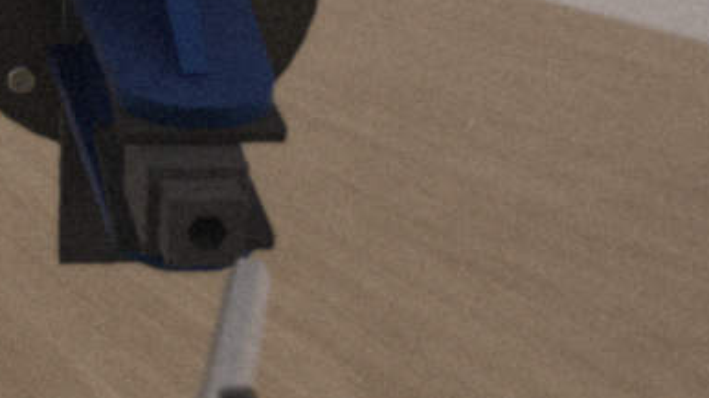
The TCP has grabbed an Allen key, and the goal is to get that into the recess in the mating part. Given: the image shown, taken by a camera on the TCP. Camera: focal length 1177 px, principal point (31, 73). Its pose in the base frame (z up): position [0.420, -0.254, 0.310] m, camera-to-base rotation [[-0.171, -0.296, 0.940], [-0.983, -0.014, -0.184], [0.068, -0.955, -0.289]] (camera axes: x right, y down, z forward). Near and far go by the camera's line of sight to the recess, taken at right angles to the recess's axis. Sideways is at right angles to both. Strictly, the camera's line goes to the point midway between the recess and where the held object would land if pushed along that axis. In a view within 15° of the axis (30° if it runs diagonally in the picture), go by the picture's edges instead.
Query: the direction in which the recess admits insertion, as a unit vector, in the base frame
[0.99, -0.13, 0.00]
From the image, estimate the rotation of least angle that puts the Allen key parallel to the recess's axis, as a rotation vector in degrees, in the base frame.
[0, 1, 18]
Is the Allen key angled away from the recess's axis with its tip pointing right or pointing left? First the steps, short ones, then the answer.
Tip at (249, 274)
10 mm back along its center line: (238, 326)
If it were straight, that would be at (275, 328)
The difference has a component of 32.8 px left
At about 11.91 px/mm, that's 32.8 / 11.91 = 2.8 mm
Its back end leans asin(2.8 / 10) = 16° that way, so its tip points right
Final answer: right
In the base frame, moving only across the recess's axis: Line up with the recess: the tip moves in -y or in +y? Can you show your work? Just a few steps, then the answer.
Move right ≈ -2.1 mm, along [-0.11, -0.87, 0.48]
Move away from the camera ≈ 0.6 mm, along [-0.07, -0.48, -0.87]
y: -2.1 × -0.87 + 0.6 × -0.48 = 1.5 mm
Final answer: +y
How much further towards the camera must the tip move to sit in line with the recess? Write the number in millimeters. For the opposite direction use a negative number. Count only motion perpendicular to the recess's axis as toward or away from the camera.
-0.6
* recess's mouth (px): (206, 233)
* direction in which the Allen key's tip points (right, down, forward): [0.26, -0.28, 0.92]
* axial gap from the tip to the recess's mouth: 12.2 mm
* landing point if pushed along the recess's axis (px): (223, 220)
